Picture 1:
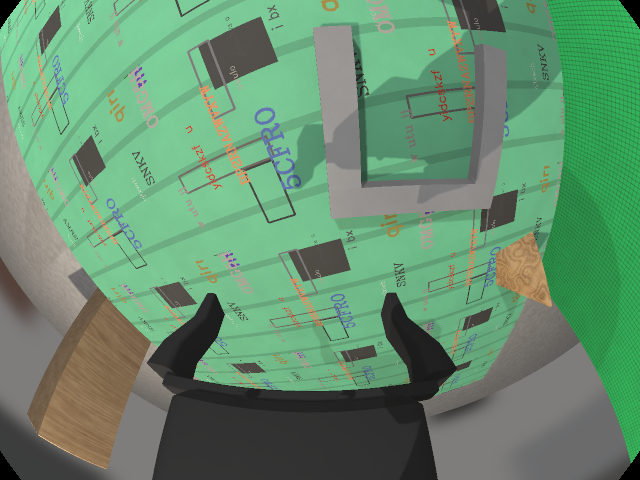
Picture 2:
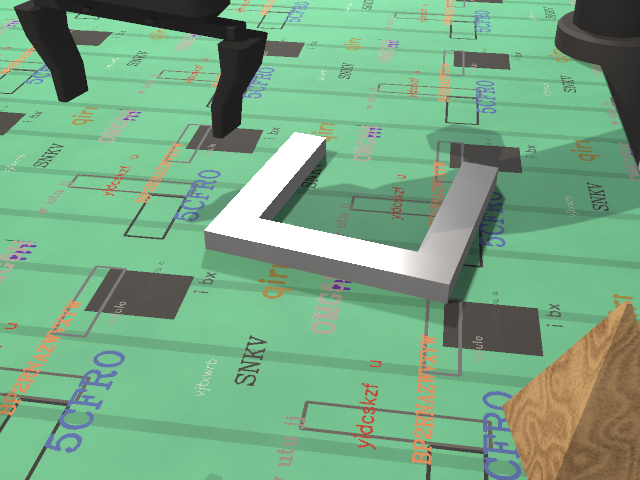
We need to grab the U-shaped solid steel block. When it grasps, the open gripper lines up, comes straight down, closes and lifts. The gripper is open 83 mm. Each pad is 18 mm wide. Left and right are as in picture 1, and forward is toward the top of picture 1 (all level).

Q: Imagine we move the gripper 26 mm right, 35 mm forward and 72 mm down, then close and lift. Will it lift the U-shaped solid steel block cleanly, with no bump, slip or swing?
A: No.

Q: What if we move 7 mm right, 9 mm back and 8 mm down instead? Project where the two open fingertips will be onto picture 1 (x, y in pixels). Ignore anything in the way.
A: [241, 305] and [390, 303]

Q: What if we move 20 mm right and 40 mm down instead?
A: [269, 258] and [400, 255]

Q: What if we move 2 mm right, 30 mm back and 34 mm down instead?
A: [248, 297] and [368, 296]

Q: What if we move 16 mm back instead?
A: [228, 323] and [378, 323]

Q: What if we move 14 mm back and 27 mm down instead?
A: [238, 288] and [370, 287]

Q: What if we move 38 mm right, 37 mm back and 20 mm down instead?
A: [299, 321] and [419, 314]

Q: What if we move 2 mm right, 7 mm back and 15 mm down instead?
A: [234, 293] and [379, 292]
